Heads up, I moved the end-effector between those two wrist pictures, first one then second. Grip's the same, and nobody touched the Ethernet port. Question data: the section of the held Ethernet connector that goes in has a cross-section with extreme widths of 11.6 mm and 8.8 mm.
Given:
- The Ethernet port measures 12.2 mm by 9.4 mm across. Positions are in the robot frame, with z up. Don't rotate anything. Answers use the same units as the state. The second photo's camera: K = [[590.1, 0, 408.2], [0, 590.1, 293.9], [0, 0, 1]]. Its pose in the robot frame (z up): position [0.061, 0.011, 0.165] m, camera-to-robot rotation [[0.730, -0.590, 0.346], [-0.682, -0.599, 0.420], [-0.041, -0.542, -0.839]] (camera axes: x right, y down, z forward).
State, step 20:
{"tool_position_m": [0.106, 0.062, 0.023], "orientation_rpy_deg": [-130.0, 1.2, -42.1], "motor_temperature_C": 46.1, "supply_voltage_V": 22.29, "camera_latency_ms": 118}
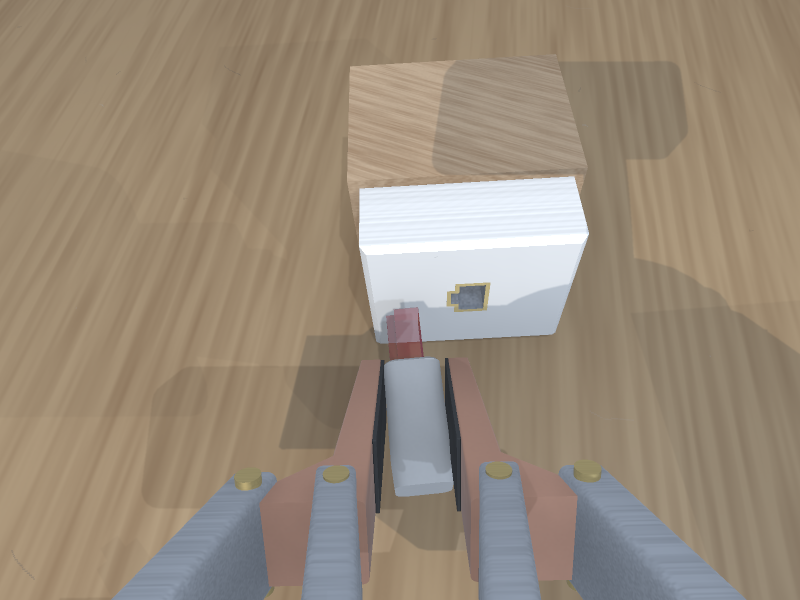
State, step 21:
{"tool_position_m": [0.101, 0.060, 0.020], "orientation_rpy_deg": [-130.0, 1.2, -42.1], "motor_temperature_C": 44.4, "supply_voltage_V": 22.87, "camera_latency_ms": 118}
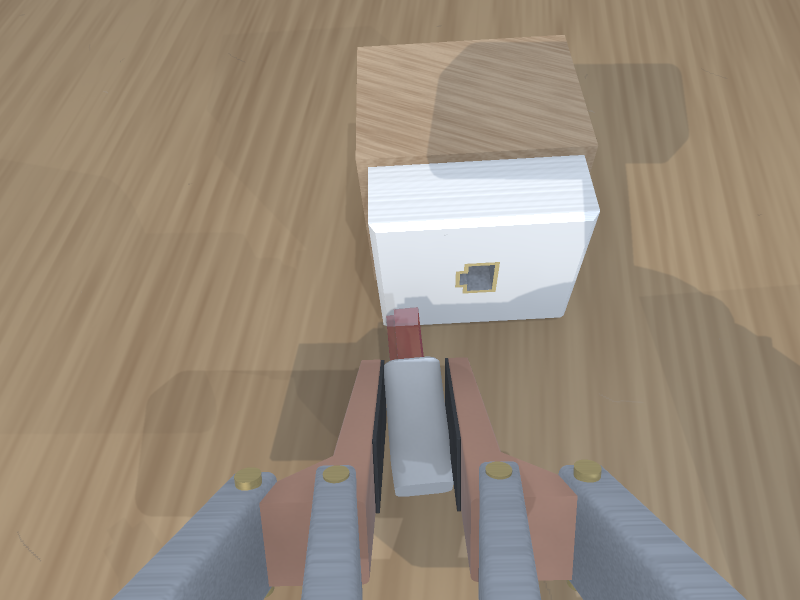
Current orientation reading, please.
[-130.0, 1.2, -42.1]
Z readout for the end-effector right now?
0.020
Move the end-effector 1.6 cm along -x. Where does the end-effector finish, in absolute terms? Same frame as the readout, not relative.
[0.085, 0.060, 0.020]
